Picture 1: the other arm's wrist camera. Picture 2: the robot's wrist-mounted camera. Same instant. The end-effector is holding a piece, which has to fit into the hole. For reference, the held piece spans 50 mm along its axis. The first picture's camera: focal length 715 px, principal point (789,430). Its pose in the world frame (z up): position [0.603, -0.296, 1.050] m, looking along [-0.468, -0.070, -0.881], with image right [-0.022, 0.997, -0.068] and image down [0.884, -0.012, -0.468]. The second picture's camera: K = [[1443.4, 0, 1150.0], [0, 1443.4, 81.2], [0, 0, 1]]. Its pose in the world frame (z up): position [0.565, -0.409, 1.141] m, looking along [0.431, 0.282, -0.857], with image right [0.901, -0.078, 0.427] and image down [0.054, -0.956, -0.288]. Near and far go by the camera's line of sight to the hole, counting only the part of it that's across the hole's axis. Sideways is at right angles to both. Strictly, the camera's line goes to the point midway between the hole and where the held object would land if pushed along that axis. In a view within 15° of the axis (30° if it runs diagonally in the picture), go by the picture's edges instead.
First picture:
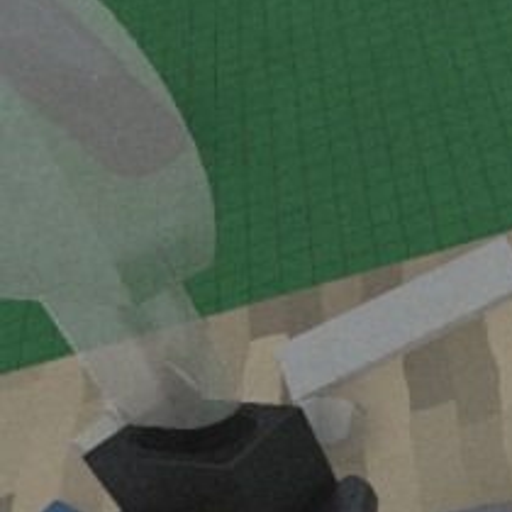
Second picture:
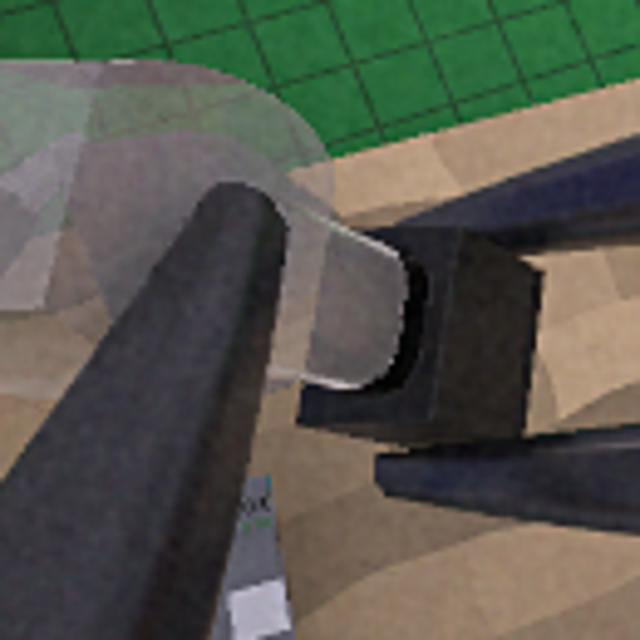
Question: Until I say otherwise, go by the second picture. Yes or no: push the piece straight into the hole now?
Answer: Yes. It's lined up and straight, so slide it straight in.
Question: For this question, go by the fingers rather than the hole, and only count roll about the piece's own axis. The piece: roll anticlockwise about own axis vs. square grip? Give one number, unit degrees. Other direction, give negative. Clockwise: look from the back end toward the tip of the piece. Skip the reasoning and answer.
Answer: 0
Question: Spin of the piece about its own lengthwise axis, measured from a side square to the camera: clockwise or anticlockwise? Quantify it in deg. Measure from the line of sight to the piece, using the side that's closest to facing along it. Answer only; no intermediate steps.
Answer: 20 deg anticlockwise
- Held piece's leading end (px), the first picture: (183,409)
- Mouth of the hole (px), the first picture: (195,428)
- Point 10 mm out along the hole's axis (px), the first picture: (157,365)
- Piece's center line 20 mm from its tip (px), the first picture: (98,269)
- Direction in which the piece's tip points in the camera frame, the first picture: [-0.01, 0.80, 0.60]
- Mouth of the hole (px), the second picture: (378,322)
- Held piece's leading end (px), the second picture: (363,316)
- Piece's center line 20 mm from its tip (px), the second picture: (246,275)
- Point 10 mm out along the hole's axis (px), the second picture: (326,303)
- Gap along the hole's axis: 3.2 mm
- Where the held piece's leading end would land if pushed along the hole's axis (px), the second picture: (378,322)
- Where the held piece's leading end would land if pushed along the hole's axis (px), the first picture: (195,428)
